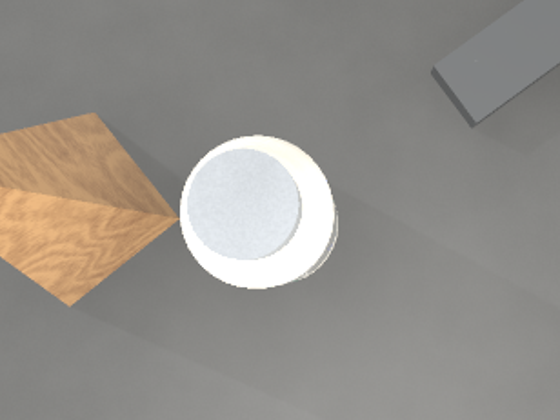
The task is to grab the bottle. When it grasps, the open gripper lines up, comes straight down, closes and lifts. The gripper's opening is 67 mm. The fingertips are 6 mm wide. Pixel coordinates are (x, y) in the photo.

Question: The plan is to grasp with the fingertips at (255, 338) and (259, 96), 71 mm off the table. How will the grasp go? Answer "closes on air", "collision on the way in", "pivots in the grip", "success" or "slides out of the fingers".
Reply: success
